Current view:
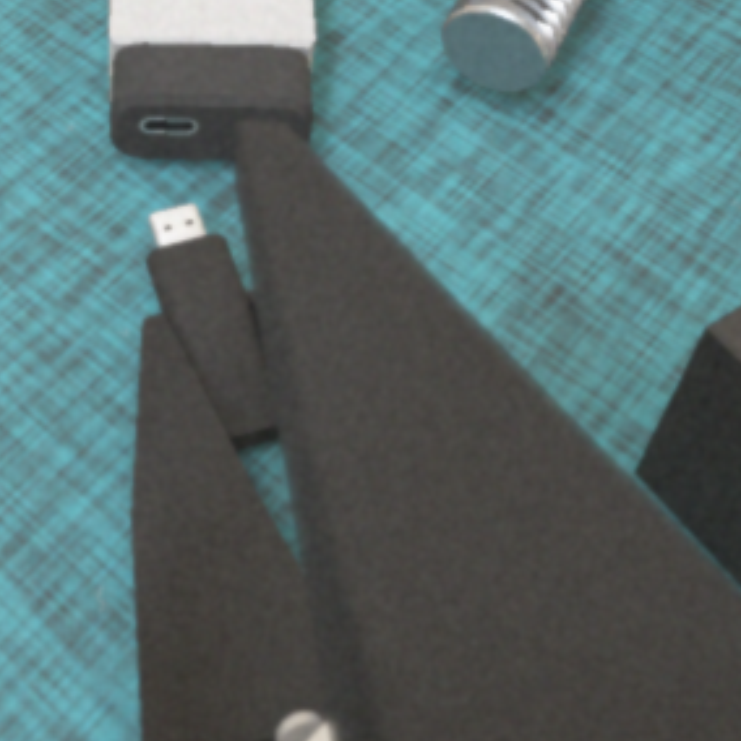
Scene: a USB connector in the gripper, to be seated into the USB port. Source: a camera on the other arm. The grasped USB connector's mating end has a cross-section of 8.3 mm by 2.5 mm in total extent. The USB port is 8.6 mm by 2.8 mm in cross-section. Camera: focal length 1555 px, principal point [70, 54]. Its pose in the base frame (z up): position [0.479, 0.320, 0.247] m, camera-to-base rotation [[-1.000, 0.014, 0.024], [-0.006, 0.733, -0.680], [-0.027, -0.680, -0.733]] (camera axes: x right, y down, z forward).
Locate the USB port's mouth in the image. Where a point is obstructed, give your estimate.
[168, 125]
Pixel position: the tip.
[172, 211]
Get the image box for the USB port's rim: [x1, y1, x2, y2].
[143, 120, 193, 131]
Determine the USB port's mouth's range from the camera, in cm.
26.7 cm
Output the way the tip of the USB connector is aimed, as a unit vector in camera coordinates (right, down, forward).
[-0.26, -0.80, 0.54]
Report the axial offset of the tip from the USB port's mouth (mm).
17.4
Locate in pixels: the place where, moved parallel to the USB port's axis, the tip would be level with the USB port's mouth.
[173, 130]
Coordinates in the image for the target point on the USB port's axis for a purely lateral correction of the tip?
[167, 207]
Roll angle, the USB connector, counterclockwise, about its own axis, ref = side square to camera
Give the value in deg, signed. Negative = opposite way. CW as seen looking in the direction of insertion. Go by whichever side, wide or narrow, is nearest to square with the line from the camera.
-11
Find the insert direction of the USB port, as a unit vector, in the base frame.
[-0.05, -1.00, 0.00]
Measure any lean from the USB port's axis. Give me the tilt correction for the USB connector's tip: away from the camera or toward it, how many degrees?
Away from the camera, 9°
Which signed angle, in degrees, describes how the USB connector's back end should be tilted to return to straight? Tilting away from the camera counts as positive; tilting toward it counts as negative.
-9°
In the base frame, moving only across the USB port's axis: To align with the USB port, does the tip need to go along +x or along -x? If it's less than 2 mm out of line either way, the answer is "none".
none
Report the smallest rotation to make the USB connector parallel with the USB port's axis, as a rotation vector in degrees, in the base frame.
[9, 0, -18]
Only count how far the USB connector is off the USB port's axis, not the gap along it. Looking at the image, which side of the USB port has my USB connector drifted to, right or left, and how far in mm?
Right, 0.7 mm
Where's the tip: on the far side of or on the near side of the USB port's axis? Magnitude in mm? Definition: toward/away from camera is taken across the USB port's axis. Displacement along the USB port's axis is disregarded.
1.1 mm to the far side
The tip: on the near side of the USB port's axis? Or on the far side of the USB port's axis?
far side
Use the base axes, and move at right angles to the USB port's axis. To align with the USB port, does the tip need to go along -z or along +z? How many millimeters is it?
1.1 mm +z
